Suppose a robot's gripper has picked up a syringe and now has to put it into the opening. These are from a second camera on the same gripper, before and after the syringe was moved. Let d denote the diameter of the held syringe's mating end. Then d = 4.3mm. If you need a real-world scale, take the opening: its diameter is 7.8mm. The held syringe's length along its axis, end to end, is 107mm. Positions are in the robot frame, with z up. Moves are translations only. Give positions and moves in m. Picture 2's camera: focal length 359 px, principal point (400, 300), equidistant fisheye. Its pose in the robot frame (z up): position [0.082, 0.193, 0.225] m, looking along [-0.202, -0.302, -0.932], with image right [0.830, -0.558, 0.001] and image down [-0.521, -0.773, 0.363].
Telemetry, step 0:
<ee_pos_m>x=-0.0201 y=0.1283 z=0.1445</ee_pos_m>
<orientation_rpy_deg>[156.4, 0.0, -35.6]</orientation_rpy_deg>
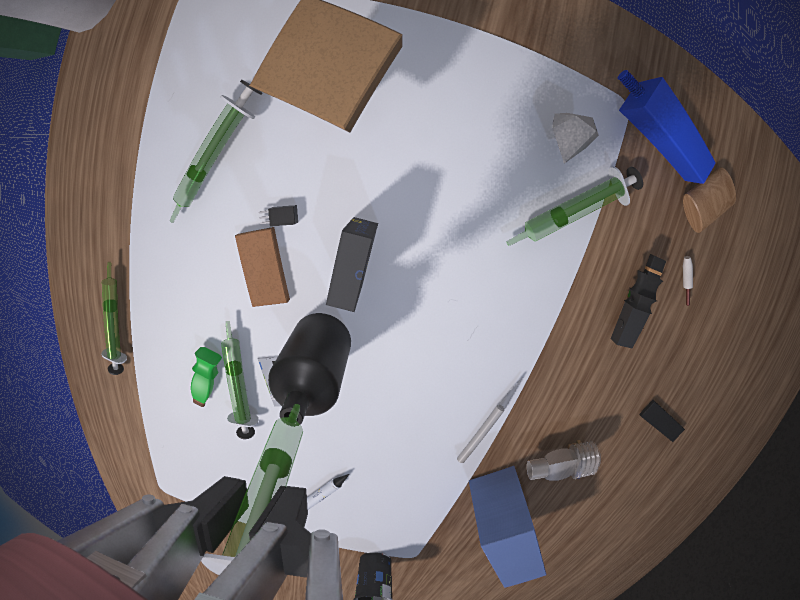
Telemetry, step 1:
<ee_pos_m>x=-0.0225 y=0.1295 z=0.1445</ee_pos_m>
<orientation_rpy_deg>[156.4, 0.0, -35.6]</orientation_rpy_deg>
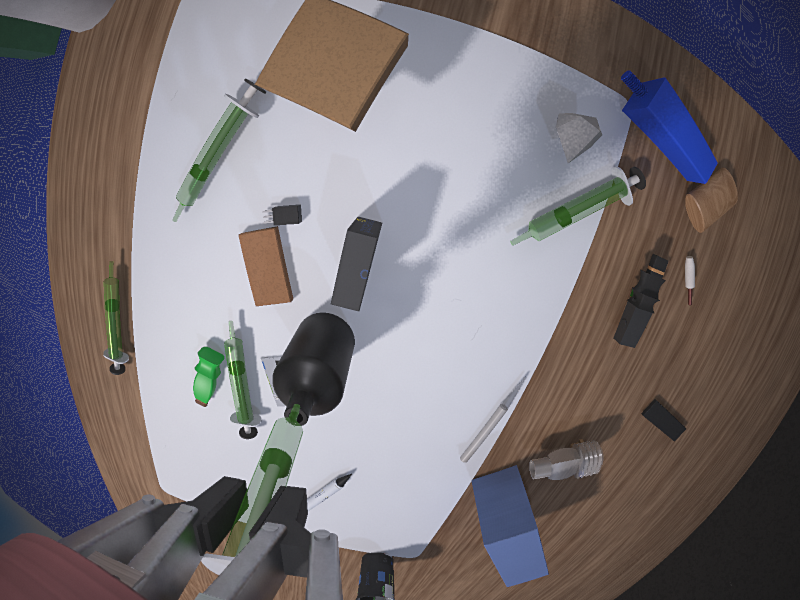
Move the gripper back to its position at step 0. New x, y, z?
x=-0.0201 y=0.1283 z=0.1445
